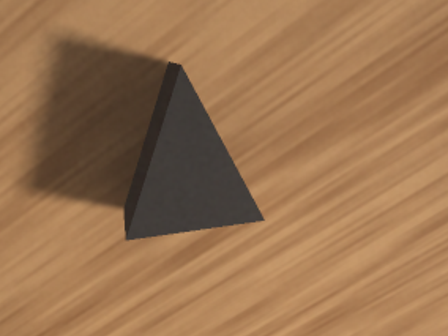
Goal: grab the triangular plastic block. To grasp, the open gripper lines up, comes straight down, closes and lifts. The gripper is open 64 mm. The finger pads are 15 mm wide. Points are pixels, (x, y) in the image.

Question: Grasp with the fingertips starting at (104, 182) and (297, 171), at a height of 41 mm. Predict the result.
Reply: The fingers miss it, and close on air.
